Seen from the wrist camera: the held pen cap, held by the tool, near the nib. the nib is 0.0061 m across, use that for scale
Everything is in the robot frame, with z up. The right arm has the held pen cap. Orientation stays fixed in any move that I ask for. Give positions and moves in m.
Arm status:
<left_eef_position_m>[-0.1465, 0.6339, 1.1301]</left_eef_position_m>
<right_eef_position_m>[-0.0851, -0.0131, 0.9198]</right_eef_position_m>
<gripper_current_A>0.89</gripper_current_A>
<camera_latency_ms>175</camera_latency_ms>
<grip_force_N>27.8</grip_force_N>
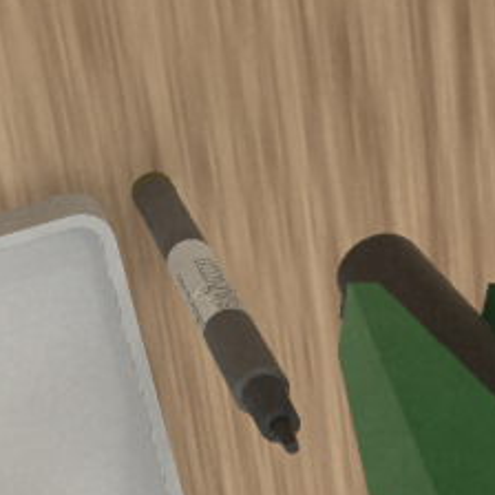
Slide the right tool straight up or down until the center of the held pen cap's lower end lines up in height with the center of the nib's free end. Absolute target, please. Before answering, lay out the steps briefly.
Now at [-0.0851, -0.0131, 0.9198]
Move by [0.0000, 0.0000, -0.0031]
x: -0.0851 + 0.0000 = -0.0851
y: -0.0131 + 0.0000 = -0.0131
z: 0.9198 - 0.0031 = 0.9167
Final answer: [-0.0851, -0.0131, 0.9167]

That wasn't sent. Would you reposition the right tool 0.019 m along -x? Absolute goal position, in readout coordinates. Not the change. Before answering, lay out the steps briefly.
Now at [-0.0851, -0.0131, 0.9198]
Move by [-0.0190, 0.0000, 0.0000]
x: -0.0851 - 0.0190 = -0.1041
y: -0.0131 + 0.0000 = -0.0131
z: 0.9198 + 0.0000 = 0.9198
Final answer: [-0.1041, -0.0131, 0.9198]
